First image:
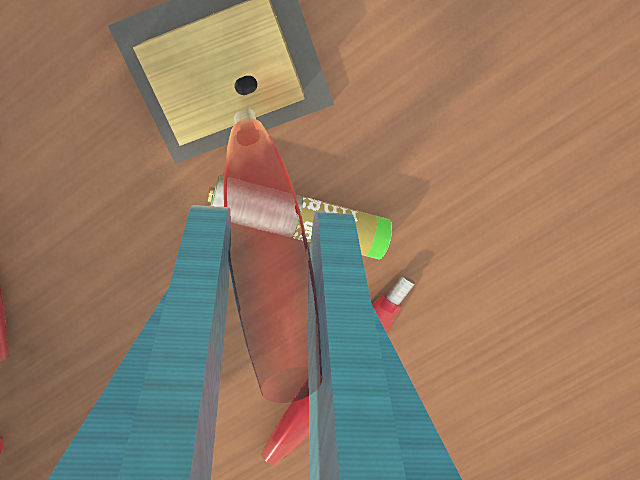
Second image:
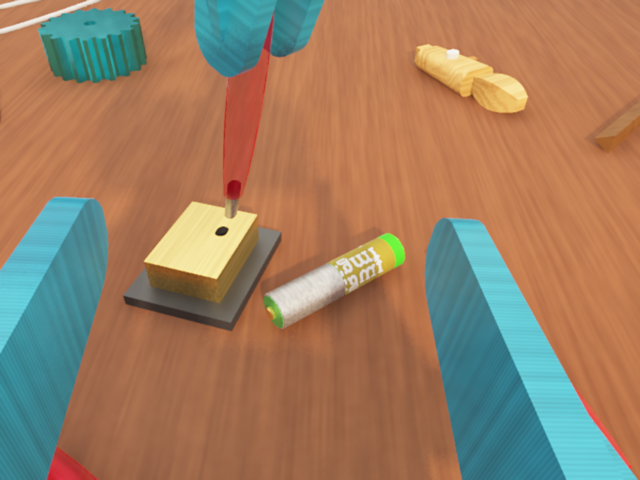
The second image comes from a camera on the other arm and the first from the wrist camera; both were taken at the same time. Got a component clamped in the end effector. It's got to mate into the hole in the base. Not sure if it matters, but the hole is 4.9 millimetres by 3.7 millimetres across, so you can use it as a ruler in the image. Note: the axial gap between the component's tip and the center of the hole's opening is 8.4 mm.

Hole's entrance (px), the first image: (246, 85)
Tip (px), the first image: (244, 116)
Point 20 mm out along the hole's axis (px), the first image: (239, 105)
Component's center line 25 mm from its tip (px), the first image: (254, 172)
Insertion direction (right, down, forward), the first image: [-0.05, -0.43, 0.90]
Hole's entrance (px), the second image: (221, 231)
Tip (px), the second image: (230, 214)
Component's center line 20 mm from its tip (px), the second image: (238, 153)
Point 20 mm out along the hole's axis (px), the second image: (214, 173)
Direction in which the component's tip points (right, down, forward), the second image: [-0.19, 0.75, 0.63]
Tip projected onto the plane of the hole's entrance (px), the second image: (233, 237)
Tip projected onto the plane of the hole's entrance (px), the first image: (247, 107)

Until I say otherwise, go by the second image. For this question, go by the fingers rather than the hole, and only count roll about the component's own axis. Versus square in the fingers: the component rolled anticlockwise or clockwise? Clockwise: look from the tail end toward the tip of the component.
Anticlockwise

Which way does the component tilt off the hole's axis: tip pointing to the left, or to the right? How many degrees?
10° left

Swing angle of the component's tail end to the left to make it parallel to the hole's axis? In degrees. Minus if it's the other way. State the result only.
10

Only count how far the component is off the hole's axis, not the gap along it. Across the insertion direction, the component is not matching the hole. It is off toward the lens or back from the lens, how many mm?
Toward the lens, 3.5 mm.

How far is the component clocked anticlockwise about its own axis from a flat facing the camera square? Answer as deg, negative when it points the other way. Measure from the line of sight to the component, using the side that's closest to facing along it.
-24

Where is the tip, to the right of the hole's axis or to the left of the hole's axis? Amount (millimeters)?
3.1 mm right
